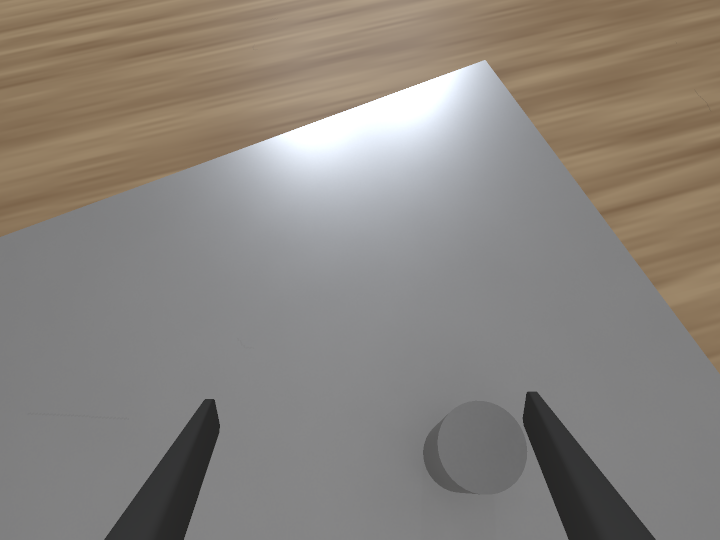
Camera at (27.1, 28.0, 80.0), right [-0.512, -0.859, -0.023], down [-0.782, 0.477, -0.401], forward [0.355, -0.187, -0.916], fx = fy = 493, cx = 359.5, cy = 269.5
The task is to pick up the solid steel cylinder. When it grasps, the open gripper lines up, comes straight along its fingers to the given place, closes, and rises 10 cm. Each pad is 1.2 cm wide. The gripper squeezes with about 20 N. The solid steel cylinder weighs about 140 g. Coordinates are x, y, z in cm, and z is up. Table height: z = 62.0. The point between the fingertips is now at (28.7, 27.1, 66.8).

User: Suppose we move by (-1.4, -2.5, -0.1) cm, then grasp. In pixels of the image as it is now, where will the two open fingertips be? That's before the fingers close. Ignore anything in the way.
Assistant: (329, 410) and (635, 403)

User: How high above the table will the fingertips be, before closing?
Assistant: 4.7 cm

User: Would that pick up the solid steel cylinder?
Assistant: No.
